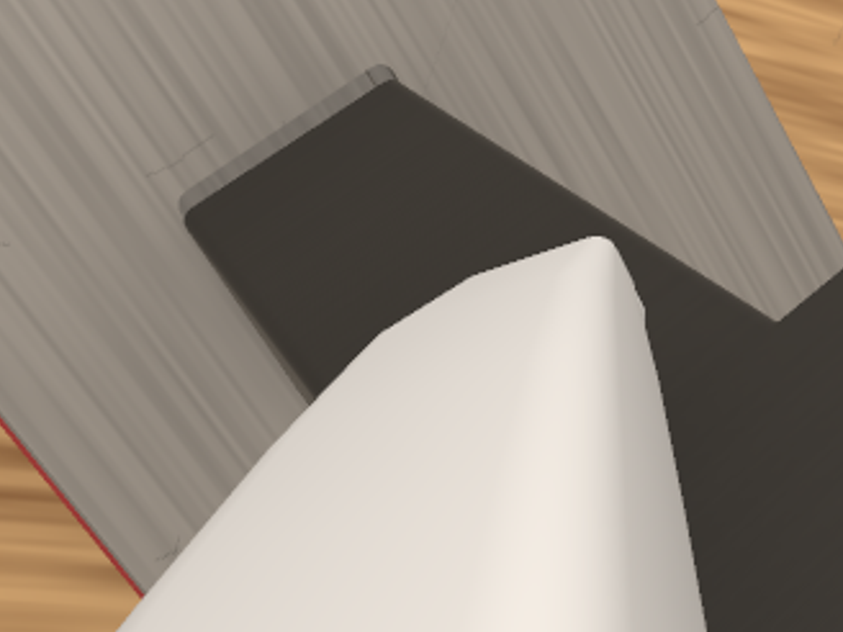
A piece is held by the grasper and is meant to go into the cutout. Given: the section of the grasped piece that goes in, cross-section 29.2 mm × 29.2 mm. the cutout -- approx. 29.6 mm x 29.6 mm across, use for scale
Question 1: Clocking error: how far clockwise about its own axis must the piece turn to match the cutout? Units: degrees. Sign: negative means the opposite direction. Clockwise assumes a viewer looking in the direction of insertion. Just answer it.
-0.6
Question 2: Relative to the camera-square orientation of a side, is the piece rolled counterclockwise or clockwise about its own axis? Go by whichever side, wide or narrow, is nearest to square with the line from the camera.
clockwise
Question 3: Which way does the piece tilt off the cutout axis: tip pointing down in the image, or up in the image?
up
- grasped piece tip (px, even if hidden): (347, 236)
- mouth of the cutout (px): (347, 225)
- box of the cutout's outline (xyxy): [171, 58, 503, 393]
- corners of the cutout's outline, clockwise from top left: (171, 200), (384, 58), (503, 247), (308, 393)
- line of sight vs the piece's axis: 27.1°
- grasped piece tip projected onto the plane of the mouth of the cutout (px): (342, 232)
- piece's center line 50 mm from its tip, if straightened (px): (498, 348)
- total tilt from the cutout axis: 7.9°
